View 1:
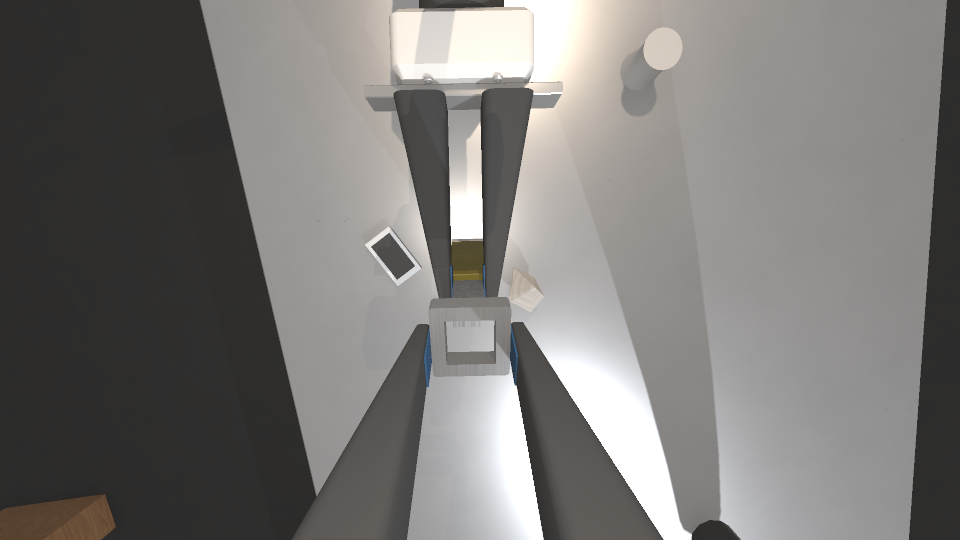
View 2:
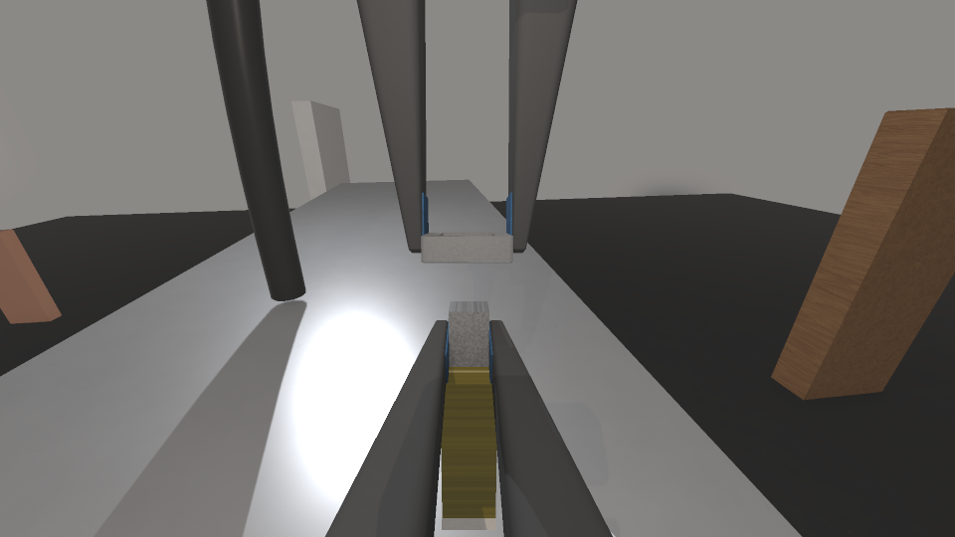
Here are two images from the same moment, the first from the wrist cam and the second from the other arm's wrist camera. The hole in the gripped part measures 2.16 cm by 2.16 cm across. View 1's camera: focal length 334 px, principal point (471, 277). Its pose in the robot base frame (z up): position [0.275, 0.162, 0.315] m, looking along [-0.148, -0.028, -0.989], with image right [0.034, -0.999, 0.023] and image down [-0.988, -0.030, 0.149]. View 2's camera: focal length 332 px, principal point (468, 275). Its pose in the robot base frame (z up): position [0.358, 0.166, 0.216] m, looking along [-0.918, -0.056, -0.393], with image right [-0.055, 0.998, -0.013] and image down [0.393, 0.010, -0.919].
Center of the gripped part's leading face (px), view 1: (470, 331)
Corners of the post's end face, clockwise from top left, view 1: (451, 298), (484, 297), (484, 326), (453, 327)
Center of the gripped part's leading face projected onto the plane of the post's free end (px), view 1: (469, 309)
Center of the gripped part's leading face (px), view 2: (467, 257)
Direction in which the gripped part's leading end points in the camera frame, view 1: [-0.01, -0.37, 0.93]
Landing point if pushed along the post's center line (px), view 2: (467, 307)

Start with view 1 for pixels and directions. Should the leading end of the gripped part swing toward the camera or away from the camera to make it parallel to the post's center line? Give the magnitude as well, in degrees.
0°
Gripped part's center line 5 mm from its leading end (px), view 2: (467, 245)
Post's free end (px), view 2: (468, 306)

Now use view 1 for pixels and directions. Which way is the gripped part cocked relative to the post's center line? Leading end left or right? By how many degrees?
0°
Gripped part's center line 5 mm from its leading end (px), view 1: (470, 337)
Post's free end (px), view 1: (468, 312)

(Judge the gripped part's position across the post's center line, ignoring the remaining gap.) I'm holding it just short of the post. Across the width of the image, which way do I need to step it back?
To the left.

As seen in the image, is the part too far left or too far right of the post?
Too far right
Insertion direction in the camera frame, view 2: [0.00, 0.98, 0.18]

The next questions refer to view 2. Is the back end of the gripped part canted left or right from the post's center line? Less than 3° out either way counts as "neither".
neither

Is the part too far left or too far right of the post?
left

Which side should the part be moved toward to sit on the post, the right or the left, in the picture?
right
